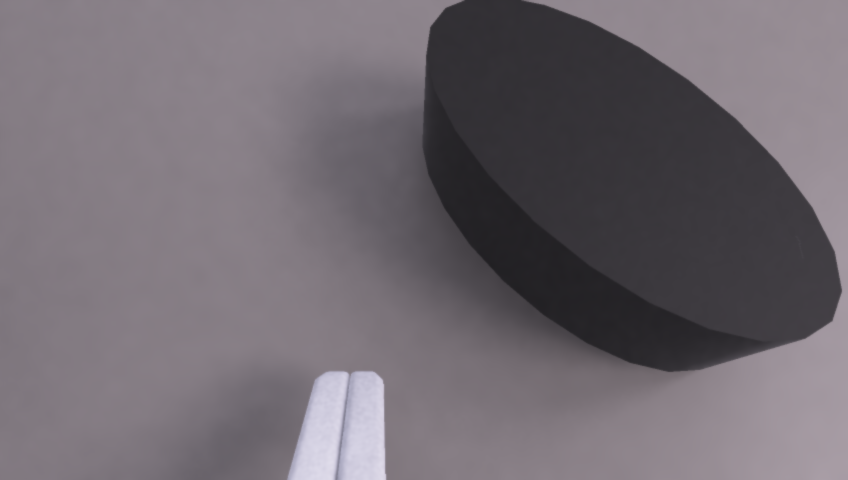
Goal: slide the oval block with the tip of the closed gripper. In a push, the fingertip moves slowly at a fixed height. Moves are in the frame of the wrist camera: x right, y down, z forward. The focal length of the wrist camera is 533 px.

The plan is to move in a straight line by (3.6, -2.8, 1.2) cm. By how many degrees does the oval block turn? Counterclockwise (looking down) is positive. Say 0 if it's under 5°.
0

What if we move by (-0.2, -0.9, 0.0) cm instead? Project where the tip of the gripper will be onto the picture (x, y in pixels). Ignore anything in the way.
(340, 331)
